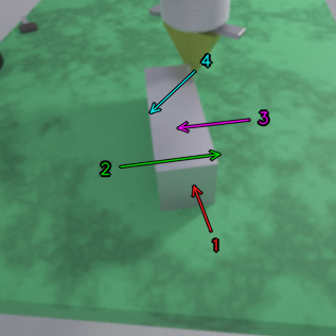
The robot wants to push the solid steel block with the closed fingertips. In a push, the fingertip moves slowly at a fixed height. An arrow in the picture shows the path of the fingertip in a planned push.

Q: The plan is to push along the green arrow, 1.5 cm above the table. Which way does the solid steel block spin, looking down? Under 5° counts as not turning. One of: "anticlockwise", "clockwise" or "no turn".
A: anticlockwise
